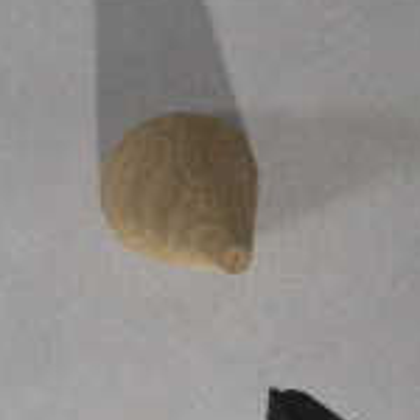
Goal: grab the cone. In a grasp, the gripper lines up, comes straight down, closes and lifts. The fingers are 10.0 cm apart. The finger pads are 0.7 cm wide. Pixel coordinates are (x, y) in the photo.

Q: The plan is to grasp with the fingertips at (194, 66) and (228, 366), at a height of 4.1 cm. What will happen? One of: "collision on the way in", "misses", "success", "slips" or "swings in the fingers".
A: success
